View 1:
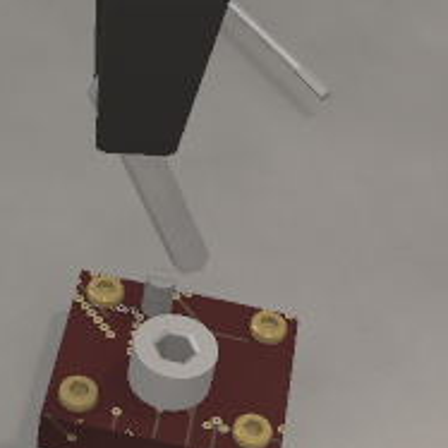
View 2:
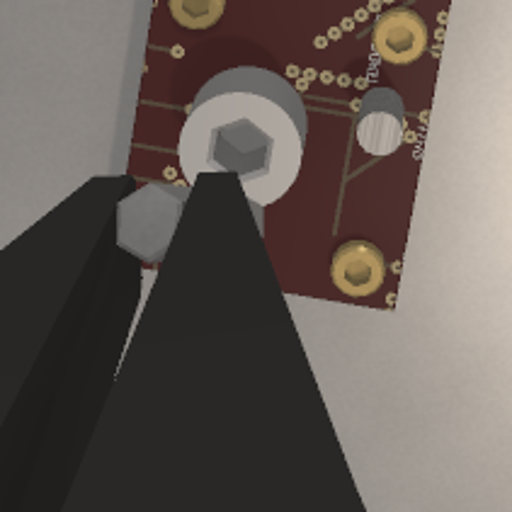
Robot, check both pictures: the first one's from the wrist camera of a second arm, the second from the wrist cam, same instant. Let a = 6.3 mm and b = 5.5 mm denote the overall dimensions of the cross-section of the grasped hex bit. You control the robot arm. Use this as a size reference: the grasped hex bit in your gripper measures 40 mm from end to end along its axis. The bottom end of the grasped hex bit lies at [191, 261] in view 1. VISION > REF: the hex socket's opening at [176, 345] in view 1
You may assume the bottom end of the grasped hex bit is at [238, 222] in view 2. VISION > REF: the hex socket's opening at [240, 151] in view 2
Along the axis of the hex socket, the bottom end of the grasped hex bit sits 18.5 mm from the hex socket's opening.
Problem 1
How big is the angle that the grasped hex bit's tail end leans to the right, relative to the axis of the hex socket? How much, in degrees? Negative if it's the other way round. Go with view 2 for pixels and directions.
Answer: -10
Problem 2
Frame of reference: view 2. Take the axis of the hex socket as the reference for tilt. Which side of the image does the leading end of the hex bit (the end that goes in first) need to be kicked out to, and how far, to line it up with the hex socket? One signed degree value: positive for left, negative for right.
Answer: 10°
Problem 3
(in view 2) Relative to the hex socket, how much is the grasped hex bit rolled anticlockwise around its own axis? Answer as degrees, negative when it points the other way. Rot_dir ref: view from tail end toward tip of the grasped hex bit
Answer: 13
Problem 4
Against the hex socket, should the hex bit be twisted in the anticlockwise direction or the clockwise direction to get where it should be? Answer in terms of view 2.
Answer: clockwise
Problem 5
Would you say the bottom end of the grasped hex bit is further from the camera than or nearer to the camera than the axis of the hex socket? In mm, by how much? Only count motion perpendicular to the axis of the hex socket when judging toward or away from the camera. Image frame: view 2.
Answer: 1 mm nearer
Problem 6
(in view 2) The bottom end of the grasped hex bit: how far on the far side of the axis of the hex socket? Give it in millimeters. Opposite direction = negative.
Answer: -1
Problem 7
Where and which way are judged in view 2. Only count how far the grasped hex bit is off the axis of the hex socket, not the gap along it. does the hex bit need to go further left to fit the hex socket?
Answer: yes
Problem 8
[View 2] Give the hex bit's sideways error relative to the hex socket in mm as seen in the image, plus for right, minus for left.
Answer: +2 mm
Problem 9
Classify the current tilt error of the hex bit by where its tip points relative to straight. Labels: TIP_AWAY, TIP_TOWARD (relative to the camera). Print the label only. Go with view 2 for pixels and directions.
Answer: TIP_AWAY
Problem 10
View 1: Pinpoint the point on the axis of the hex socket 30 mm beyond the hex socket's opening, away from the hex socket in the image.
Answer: [203, 218]
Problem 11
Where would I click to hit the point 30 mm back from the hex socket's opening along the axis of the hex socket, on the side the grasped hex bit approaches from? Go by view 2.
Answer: [204, 275]
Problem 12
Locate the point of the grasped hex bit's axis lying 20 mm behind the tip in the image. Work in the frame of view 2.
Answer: [199, 222]
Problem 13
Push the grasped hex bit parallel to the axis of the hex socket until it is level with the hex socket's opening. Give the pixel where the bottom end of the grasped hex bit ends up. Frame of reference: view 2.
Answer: [256, 151]
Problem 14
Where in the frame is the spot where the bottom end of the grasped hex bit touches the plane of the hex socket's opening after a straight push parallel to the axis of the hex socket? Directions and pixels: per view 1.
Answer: [175, 337]
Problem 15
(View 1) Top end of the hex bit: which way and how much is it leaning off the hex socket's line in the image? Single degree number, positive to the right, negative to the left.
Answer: -24°
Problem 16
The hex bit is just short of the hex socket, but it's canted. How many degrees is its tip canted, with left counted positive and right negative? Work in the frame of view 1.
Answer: -24°
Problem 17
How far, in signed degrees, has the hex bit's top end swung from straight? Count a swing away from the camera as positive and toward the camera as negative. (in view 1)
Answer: -9°
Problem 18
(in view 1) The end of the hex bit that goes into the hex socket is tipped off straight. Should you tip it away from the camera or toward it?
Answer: toward
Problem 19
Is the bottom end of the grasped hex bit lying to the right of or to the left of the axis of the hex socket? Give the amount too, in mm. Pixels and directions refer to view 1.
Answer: 0 mm
